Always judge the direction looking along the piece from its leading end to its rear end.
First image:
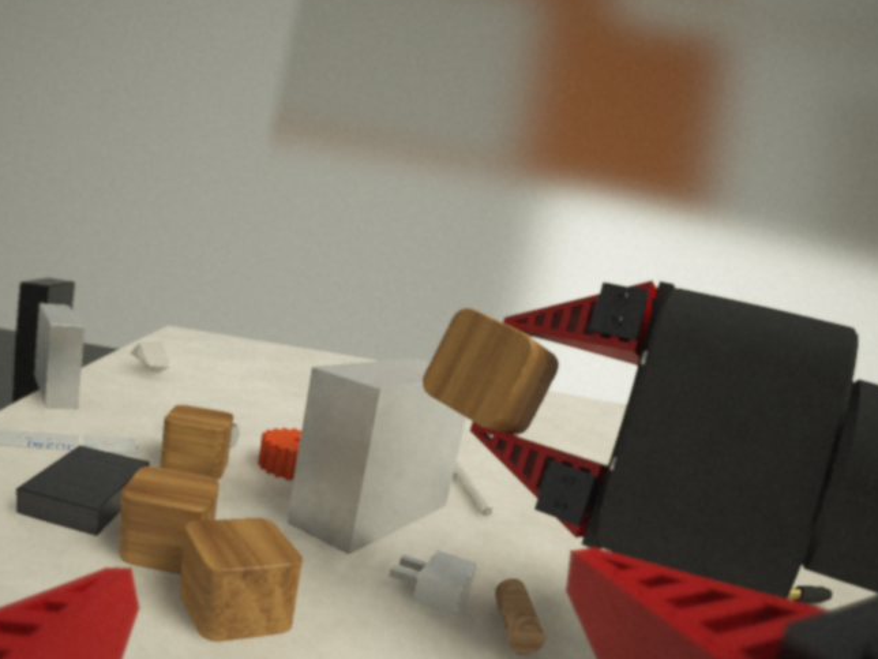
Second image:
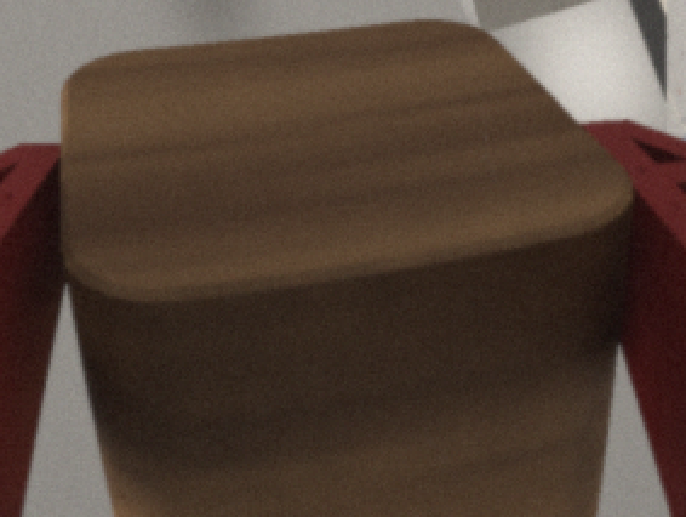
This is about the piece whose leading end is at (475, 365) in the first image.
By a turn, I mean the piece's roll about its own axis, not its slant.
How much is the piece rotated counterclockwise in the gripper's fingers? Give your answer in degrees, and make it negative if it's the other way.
-11
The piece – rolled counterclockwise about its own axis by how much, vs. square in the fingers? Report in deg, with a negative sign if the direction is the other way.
-11
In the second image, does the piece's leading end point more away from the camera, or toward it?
Away
